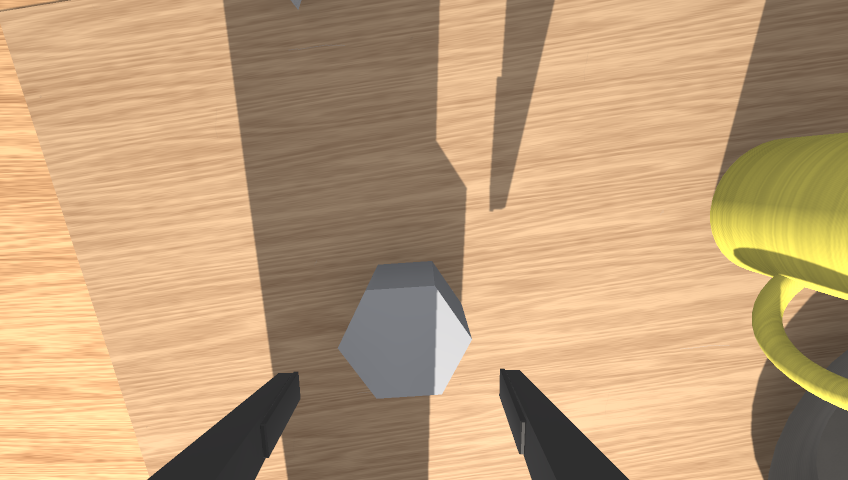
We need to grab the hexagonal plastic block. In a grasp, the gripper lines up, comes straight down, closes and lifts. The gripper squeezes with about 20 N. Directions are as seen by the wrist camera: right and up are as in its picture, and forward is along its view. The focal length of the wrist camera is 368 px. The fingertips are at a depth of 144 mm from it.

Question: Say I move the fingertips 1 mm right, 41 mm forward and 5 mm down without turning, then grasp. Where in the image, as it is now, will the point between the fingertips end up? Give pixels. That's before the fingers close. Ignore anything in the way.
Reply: [407, 361]

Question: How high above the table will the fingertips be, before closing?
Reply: 7 mm

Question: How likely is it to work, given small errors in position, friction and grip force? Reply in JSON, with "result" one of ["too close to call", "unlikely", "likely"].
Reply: {"result": "too close to call"}
